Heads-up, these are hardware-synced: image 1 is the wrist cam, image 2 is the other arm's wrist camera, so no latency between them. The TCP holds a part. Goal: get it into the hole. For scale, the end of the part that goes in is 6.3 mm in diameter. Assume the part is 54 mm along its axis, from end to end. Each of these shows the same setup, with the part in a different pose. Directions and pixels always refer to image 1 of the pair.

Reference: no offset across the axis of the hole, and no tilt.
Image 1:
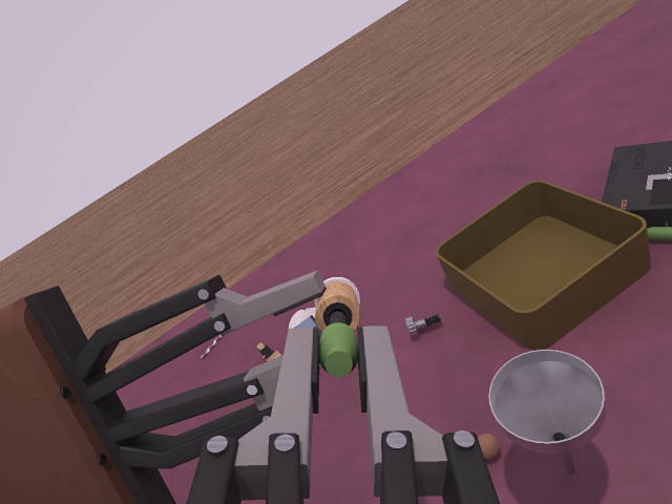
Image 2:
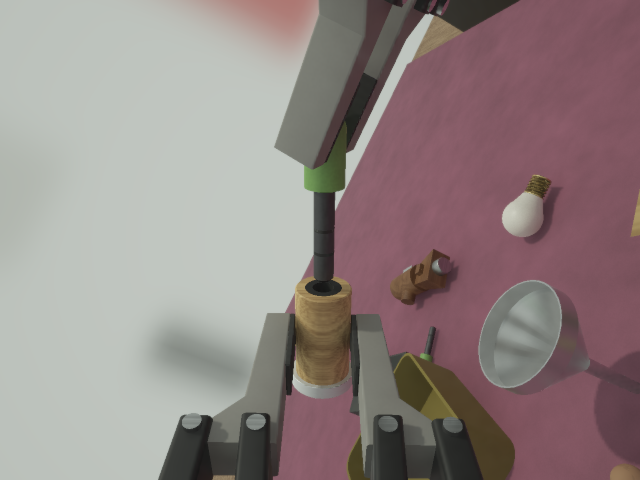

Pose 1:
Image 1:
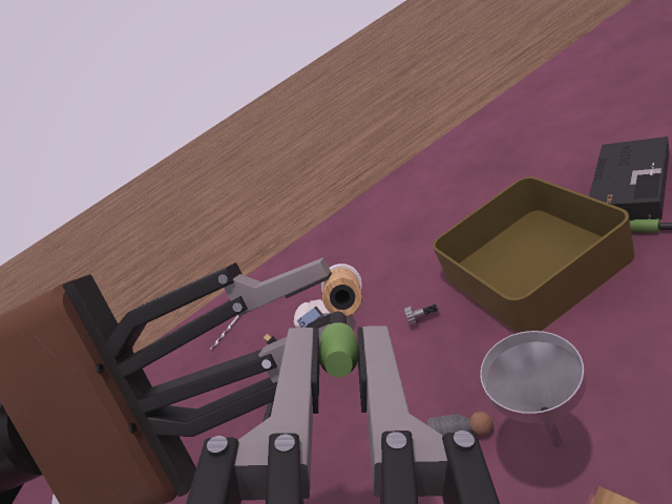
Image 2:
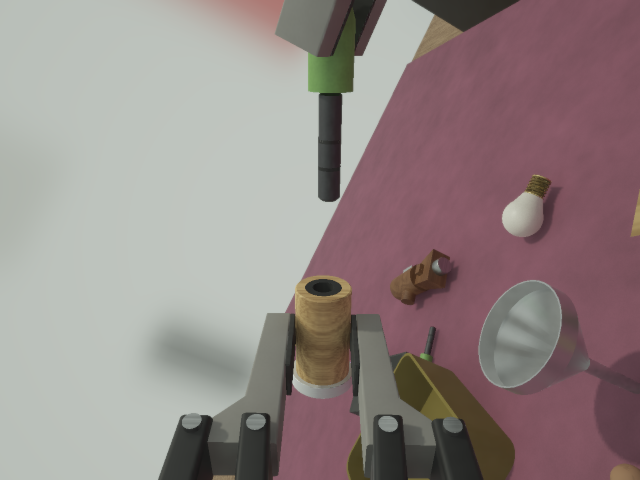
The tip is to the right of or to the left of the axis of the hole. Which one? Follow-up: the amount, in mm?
left, 2.1 mm

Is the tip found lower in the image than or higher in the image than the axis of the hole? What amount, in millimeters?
lower, 2.4 mm

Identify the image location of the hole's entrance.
[342, 297]

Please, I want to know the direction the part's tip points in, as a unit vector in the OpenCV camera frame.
[0.00, -0.11, 0.99]
